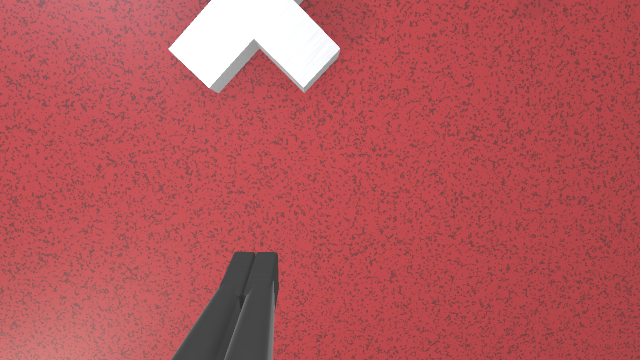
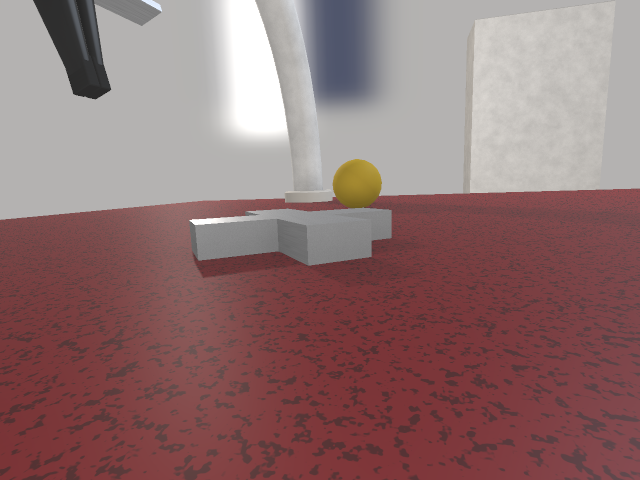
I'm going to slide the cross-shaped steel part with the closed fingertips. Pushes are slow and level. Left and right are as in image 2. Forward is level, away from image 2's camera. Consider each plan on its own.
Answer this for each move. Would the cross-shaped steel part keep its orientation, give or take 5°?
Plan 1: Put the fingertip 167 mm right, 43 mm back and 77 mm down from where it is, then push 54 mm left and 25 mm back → No
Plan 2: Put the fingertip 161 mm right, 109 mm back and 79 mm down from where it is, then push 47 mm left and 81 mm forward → Yes
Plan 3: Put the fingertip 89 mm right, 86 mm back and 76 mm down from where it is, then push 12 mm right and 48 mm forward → No
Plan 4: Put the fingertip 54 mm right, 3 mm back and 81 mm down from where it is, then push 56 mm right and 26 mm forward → No
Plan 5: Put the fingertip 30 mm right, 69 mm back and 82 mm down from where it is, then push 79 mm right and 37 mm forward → Yes
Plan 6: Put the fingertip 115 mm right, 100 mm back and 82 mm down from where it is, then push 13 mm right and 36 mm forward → No
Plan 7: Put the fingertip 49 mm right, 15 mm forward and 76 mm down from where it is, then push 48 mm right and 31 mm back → No
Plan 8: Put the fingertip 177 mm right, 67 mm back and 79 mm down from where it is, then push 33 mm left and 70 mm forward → No
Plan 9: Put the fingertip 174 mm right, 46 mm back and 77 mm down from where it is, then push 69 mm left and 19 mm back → No
